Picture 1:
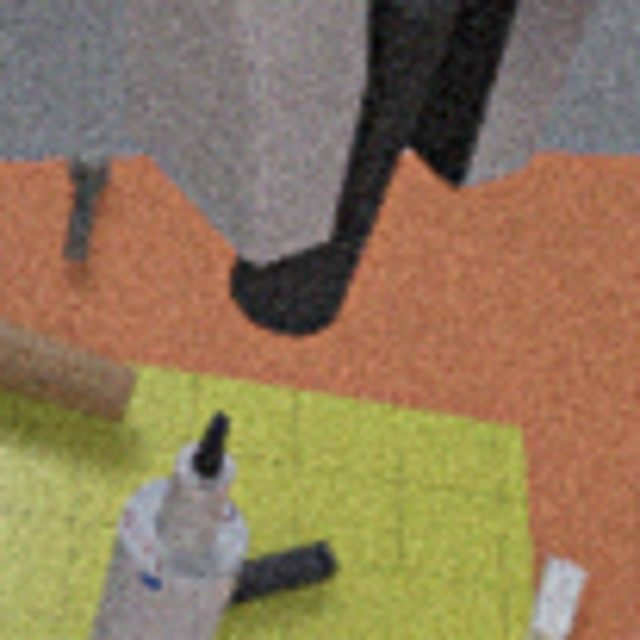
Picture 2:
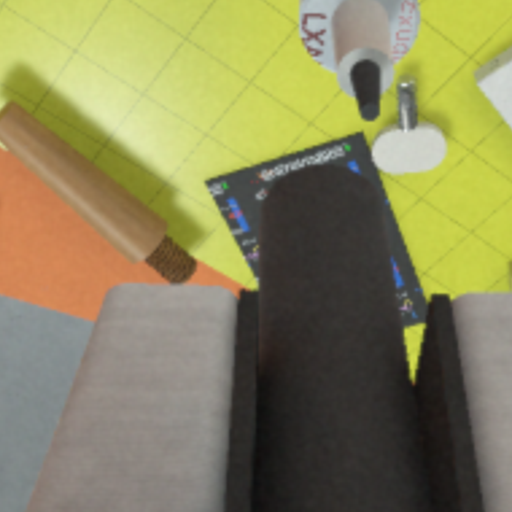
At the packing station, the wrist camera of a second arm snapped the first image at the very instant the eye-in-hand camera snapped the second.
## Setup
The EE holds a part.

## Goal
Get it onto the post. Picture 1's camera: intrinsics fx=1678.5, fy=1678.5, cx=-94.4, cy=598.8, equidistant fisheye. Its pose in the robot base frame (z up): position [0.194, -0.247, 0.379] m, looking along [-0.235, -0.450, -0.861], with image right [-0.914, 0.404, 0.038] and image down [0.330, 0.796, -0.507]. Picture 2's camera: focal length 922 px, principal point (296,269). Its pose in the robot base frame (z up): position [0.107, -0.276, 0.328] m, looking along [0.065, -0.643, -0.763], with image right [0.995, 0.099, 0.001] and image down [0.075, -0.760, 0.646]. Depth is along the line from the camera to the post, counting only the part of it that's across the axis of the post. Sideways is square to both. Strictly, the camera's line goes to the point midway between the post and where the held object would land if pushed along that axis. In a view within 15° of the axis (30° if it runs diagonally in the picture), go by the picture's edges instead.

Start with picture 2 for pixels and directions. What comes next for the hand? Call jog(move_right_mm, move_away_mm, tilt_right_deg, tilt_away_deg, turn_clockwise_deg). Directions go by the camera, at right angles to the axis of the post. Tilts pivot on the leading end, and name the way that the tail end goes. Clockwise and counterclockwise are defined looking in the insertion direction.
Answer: jog(5.4, -1.0, -1, 2, 0)
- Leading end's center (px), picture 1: (284,292)
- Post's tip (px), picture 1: (220,419)
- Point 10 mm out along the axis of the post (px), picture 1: (240,358)
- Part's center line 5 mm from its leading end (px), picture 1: (296,259)
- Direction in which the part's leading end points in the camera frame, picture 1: [-0.04, 0.47, 0.88]
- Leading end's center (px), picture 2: (321,215)
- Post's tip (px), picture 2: (370,112)
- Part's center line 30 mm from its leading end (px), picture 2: (340,478)
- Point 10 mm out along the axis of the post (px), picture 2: (376,167)
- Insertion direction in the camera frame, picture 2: [0.00, -0.65, 0.76]
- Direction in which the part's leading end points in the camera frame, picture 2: [-0.02, -0.62, 0.79]
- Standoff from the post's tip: 15 mm
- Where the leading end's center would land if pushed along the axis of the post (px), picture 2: (318,125)
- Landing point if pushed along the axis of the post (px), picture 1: (252,390)
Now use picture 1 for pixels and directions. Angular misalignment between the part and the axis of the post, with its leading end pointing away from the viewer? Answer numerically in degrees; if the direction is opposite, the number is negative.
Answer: 2
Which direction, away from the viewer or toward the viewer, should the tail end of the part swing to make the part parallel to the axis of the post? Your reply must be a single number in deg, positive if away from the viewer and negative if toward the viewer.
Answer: 2
